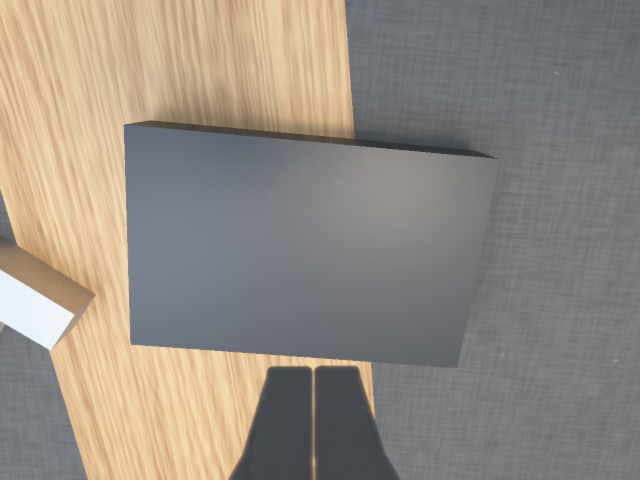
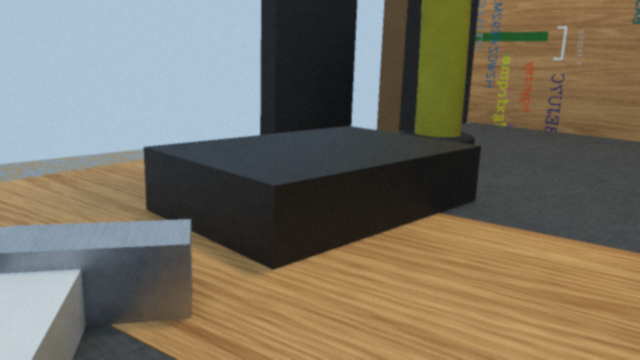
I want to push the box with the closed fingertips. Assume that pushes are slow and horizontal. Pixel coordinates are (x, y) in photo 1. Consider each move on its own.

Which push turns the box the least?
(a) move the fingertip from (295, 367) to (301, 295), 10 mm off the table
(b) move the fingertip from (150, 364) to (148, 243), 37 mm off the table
(a)
